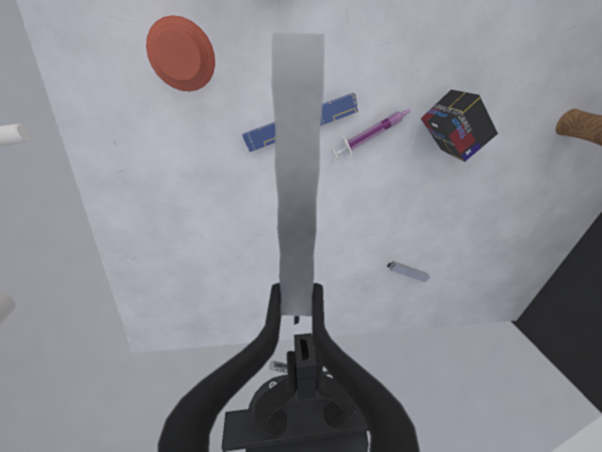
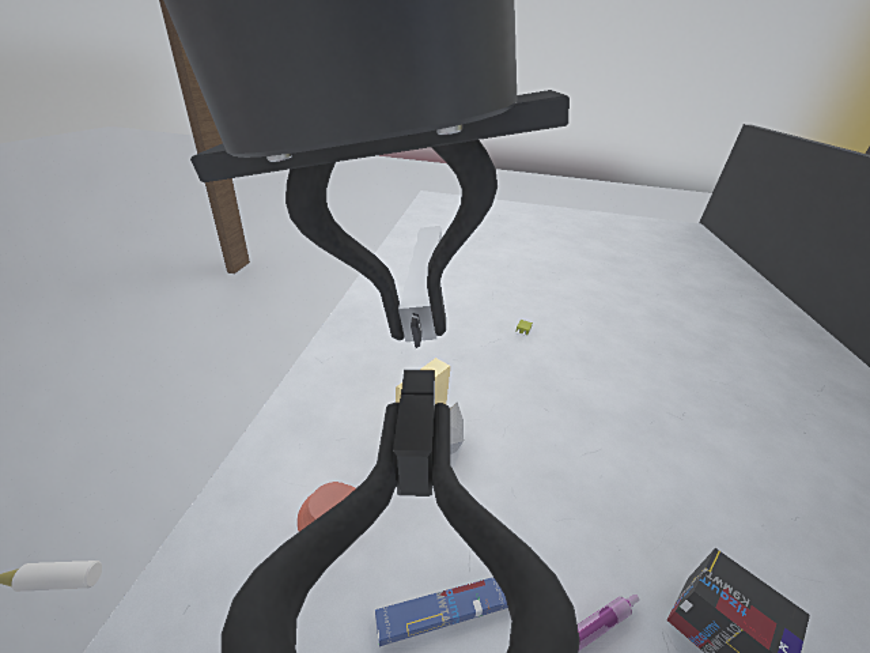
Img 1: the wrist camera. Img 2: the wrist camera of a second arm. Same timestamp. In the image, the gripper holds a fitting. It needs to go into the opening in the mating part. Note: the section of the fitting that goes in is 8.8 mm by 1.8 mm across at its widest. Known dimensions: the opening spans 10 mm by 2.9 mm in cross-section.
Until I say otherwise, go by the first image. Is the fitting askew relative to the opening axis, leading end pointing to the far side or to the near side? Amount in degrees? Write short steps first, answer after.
If it were straight, the fitting would be seen about 40° from end-on
It's seen about 40° from end-on
Its rear end leans 40 - 40 = 0°
So: 0°

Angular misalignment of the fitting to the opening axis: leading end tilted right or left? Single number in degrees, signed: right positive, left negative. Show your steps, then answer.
Leading end at (297, 315)
50 mm back along its center line: (298, 185)
If it were straight, that would be at (292, 186)
The difference has a component of 5.9 px right
At about 3.86 px/mm, that's 5.9 / 3.86 = 1.5 mm
Its rear end leans asin(1.5 / 50) = 2° that way, so its leading end points left
So: -2

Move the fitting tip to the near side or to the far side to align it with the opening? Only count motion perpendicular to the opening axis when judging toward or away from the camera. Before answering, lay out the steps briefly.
The first image: leading end at (297, 315), opening at (304, 349)
The second image: leading end at (415, 337), opening at (420, 391)
Let g be the gap along the axis, d the offset away from the first image's camera, and s the offset to the right in the first image
s ≈ -2.5 mm
In the first image it looks 11.2 mm out along the axis: 0.55 g + 0.83 d + 0.02 s = 11.2
In the second image it looks 16.0 mm out along the axis: 0.68 g - 0.72 d + 0.12 s = 16.0
Solving: g = 22.5 mm, d = -1.4 mm
So: far side

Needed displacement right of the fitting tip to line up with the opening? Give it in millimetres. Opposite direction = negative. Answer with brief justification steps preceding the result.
Leading end at (297, 315), opening at (304, 349)
Gap along the axis ≈ 22.4 mm
Pushed straight in, it lands at (298, 352)
Its miss has a component of 6.1 px left
Scale that way ≈ 2.47 px/mm
Offset = 6.1 / 2.47 = 2.5 mm
So: +2.5

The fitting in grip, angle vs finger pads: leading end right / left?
left

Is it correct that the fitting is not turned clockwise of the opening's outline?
No

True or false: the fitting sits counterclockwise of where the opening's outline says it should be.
False.
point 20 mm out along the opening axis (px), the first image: (303, 316)
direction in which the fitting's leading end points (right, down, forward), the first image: [-0.02, 0.84, 0.54]
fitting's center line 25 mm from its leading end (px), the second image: (422, 297)
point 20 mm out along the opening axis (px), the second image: (423, 345)
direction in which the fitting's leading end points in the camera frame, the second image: [-0.05, 0.56, -0.83]
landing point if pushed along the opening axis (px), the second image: (410, 388)
